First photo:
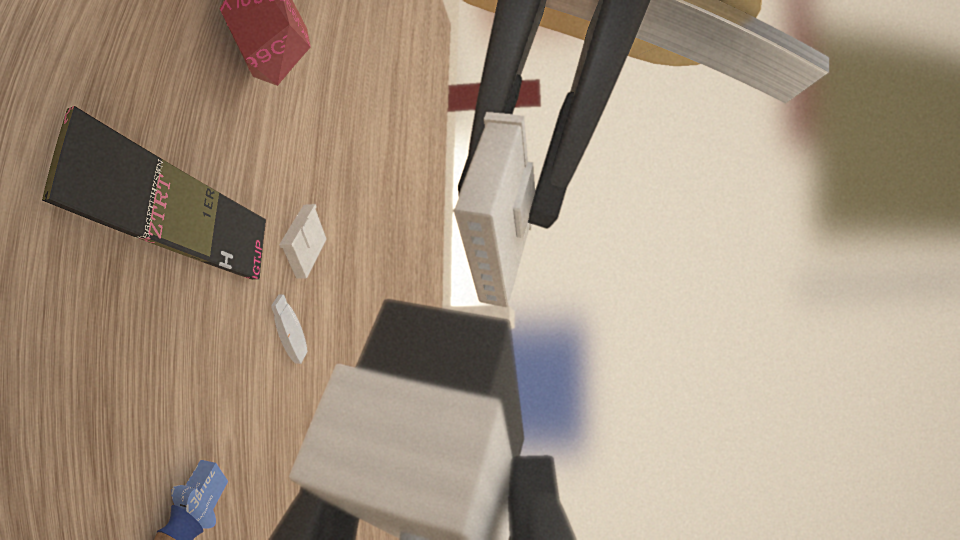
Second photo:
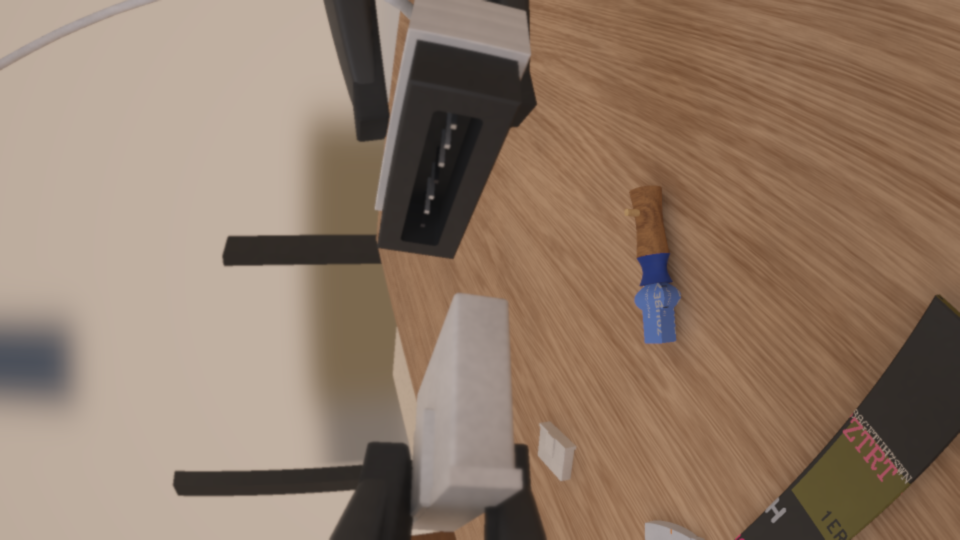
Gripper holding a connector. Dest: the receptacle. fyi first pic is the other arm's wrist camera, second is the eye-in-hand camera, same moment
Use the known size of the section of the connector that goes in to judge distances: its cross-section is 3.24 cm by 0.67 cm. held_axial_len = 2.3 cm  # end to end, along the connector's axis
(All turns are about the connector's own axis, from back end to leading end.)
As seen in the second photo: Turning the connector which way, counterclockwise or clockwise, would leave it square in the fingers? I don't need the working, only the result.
Counterclockwise

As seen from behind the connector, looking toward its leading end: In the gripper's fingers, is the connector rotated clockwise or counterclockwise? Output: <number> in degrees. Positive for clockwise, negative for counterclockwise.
+16
